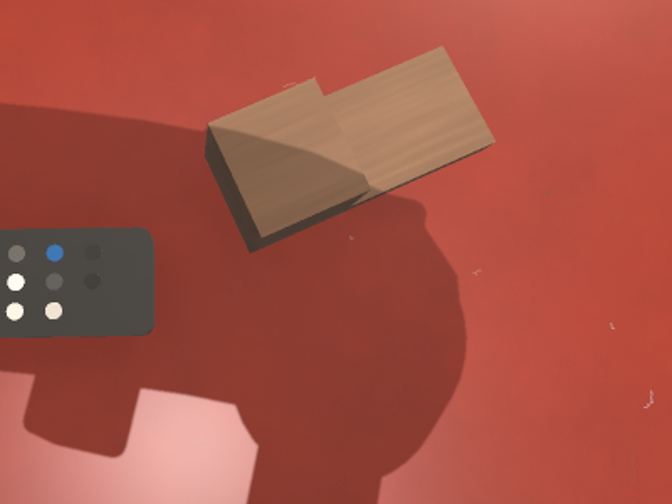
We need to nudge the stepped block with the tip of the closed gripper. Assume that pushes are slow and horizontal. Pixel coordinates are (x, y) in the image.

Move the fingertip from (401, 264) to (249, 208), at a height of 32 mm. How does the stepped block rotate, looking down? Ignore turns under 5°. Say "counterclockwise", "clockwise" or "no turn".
clockwise

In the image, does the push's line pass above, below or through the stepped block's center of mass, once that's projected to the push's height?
Below it

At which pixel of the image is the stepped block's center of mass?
(316, 157)
